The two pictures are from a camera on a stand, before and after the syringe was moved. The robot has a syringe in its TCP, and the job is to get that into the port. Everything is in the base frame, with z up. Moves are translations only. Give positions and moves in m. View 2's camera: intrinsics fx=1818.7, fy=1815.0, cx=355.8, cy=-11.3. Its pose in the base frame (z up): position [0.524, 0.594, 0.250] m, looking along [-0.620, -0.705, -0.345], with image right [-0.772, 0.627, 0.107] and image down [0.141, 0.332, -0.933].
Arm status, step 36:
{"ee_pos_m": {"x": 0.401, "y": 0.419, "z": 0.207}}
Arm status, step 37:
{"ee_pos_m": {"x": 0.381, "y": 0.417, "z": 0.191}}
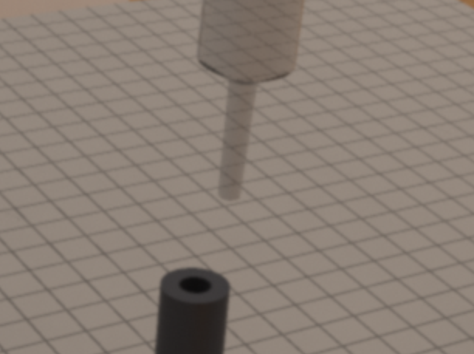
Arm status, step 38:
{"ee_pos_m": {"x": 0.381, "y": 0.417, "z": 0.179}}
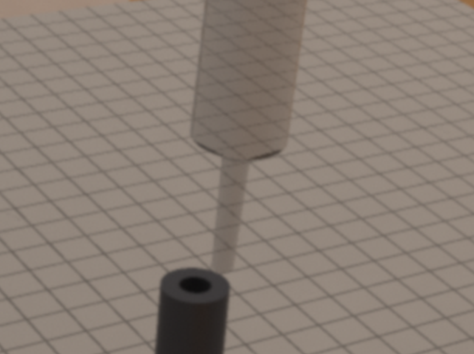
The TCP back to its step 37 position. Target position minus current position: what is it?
{"x": 0.000, "y": 0.000, "z": 0.012}
